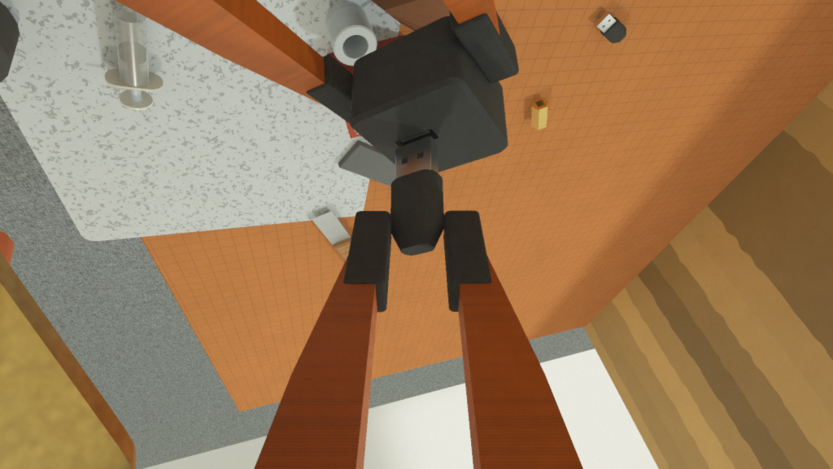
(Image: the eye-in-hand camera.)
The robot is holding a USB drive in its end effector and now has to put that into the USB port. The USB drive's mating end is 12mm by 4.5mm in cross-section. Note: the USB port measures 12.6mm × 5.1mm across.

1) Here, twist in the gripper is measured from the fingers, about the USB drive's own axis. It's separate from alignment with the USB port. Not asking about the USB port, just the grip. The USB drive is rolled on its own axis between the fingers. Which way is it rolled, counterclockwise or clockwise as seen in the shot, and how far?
Counterclockwise, 31°
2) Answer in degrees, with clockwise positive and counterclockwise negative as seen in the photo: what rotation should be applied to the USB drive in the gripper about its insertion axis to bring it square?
+31°
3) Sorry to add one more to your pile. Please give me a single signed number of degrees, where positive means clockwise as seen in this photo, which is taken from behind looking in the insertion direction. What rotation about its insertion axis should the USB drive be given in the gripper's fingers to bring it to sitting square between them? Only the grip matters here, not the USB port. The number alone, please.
31
